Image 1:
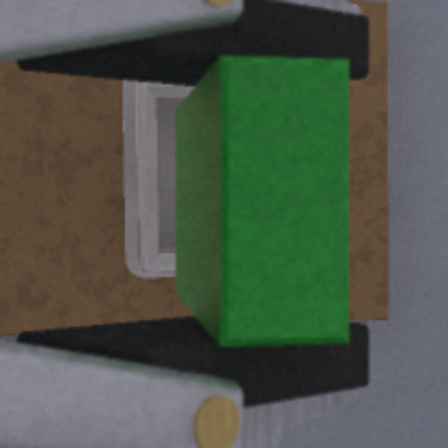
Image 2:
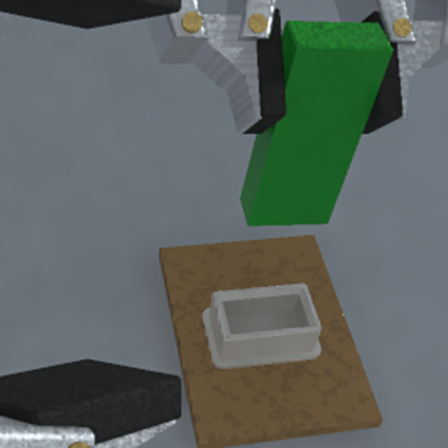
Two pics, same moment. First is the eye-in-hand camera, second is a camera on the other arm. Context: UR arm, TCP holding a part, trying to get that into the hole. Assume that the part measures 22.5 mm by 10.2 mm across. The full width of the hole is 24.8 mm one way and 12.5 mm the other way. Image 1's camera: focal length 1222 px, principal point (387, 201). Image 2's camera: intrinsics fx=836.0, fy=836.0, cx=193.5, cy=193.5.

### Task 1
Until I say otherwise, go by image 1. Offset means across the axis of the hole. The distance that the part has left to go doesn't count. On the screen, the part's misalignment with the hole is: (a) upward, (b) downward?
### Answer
(b) downward
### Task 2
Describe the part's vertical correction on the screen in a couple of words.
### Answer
Move it up
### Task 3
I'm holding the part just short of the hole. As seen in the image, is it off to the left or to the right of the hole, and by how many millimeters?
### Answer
To the left, 1 mm
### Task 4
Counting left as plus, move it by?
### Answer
-1 mm
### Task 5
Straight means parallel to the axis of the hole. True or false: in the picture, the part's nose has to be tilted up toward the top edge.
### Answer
True
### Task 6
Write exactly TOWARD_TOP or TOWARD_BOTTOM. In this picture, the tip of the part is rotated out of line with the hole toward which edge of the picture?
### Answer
TOWARD_BOTTOM
